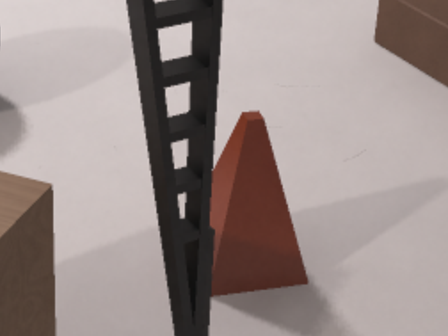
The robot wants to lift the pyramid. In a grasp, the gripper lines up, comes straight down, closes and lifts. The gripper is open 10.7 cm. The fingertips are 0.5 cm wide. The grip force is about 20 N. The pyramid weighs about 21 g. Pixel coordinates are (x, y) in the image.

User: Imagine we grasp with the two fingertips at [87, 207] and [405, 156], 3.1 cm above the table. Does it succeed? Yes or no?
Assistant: Yes
